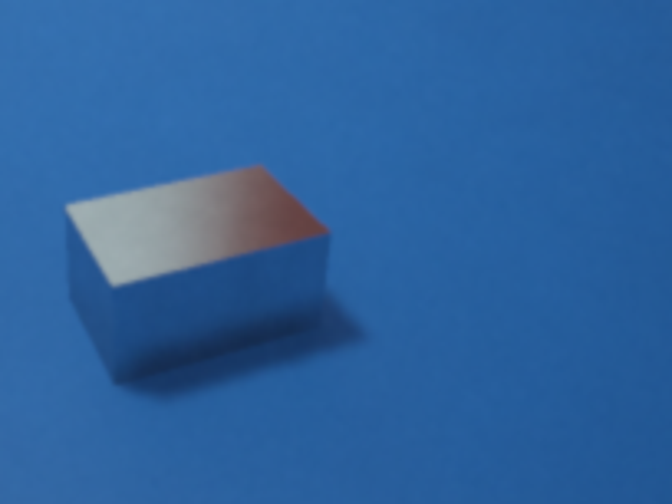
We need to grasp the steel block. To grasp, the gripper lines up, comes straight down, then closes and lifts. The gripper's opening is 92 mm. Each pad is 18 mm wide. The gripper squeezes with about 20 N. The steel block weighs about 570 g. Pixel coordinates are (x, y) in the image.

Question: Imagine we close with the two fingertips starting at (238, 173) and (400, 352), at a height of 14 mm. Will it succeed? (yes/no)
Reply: yes
